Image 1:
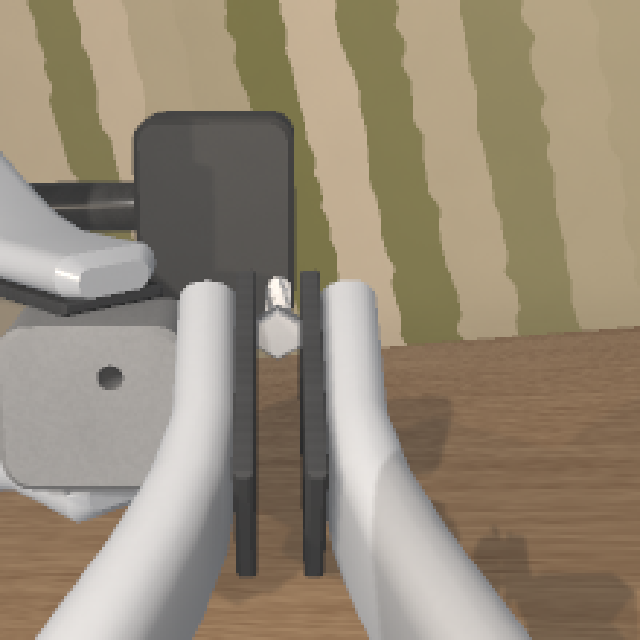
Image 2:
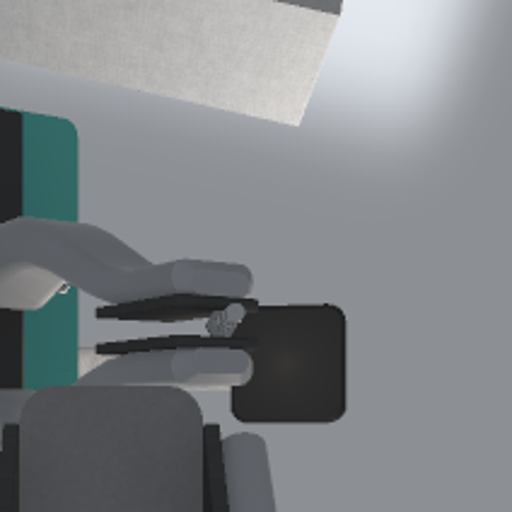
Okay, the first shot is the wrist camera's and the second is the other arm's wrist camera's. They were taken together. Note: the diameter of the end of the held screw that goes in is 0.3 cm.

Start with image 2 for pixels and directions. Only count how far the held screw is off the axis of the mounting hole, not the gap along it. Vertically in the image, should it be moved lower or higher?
Lower
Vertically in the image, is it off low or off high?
High
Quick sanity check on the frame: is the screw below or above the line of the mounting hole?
Above
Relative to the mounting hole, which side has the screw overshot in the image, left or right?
Right
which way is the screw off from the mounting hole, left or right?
right
